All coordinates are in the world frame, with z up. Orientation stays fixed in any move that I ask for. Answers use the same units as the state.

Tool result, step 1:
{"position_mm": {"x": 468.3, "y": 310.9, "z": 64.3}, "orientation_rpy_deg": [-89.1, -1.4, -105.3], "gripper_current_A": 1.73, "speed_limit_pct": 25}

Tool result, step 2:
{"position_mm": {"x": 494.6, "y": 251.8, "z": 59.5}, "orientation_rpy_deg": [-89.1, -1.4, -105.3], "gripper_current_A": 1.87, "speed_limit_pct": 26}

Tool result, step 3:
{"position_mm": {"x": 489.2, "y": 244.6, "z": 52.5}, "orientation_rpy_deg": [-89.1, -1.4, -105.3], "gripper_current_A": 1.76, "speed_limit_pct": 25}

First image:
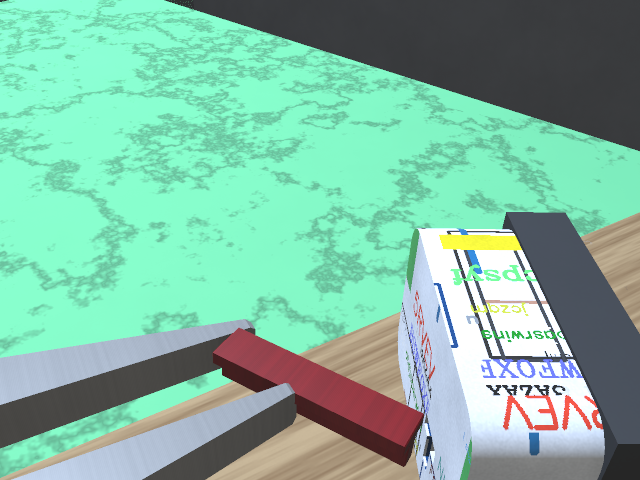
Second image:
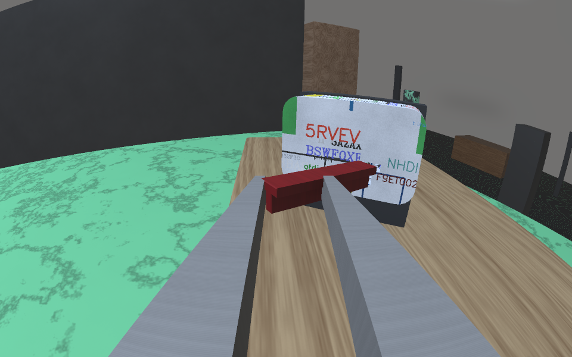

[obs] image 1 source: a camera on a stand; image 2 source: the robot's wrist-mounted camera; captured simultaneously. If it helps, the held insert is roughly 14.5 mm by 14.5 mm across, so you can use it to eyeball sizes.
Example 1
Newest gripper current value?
1.76 A

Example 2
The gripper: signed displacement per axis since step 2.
{"x": -5.4, "y": -7.2, "z": -7.0}

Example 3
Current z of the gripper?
52.5 mm
